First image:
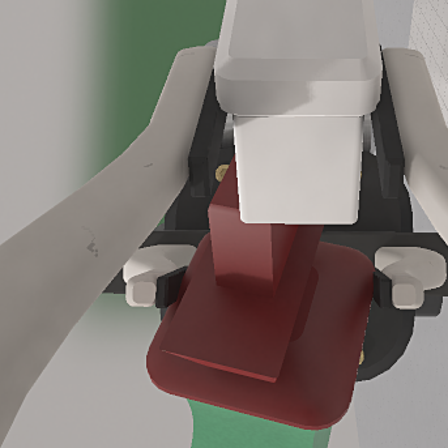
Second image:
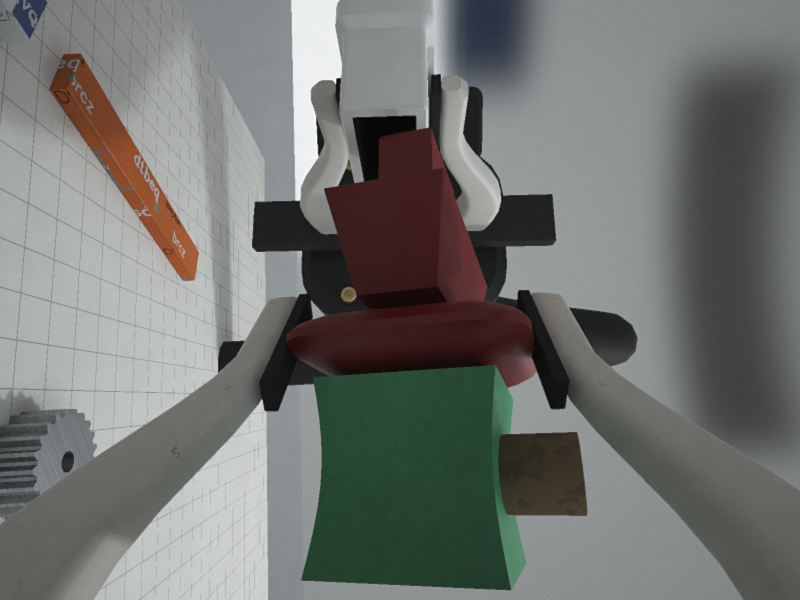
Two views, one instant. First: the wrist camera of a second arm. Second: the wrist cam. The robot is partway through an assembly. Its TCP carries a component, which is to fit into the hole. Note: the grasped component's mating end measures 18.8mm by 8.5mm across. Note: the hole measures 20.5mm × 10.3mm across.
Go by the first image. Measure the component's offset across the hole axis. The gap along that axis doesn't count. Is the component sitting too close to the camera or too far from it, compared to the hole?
Too far
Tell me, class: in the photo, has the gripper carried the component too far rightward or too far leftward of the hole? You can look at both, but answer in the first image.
It has carried it too far leftward.
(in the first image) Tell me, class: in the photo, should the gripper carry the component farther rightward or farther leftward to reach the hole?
It should carry it farther rightward.
